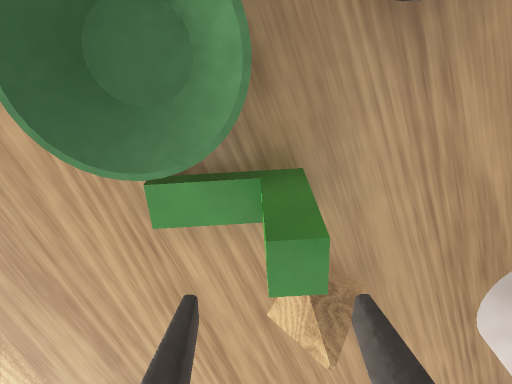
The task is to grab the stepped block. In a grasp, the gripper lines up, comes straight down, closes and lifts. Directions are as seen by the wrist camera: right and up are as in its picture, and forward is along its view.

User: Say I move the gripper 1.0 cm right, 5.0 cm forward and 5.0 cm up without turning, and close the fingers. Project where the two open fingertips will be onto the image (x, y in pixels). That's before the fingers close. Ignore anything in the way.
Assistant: [237, 169] and [345, 169]

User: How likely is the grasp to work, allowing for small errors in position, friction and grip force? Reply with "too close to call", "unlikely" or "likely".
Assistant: too close to call

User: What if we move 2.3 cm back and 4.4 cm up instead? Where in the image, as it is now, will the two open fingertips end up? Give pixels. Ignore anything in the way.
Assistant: [183, 173] and [377, 173]

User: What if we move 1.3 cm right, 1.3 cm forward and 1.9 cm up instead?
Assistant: [238, 247] and [377, 246]

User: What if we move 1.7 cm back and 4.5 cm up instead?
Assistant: [188, 171] and [370, 172]

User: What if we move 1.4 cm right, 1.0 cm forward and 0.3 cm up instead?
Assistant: [240, 292] and [382, 291]
